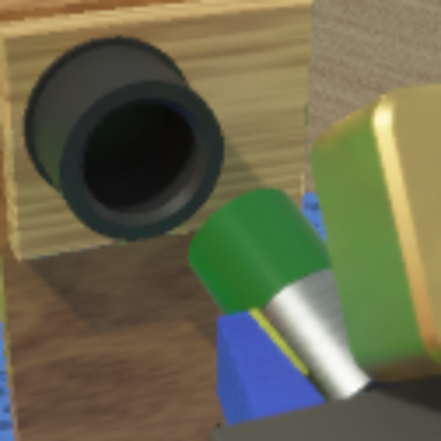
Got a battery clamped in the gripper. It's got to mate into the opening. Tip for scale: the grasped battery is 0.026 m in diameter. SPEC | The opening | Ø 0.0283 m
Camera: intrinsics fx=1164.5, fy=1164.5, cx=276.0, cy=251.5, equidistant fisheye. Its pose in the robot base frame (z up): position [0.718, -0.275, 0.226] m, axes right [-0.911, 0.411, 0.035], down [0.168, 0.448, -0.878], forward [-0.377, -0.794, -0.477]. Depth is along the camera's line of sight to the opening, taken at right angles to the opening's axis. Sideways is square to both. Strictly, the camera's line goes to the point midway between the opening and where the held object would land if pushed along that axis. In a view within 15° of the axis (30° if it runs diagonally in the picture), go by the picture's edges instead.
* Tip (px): (240, 232)
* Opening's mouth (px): (143, 162)
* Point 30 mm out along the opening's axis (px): (188, 217)
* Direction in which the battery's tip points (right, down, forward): [-0.52, -0.70, 0.49]
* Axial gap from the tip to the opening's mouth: 33.6 mm
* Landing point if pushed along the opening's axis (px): (185, 170)
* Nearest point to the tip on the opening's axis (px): (194, 225)
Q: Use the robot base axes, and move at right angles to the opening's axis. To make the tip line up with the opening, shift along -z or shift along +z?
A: +z
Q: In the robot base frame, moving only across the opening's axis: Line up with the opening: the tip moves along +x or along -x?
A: +x
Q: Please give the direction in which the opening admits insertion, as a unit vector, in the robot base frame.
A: [0.00, -1.00, 0.00]
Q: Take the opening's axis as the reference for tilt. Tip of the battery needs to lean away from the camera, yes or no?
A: Yes
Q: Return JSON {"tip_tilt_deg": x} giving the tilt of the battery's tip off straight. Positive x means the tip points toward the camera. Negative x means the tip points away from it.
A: {"tip_tilt_deg": 23}
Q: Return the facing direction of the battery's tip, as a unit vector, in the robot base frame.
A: [0.18, -0.92, 0.36]
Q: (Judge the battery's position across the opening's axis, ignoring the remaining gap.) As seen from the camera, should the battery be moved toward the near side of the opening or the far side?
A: near
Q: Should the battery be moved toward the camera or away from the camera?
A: toward the camera
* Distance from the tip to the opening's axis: 11.0 mm
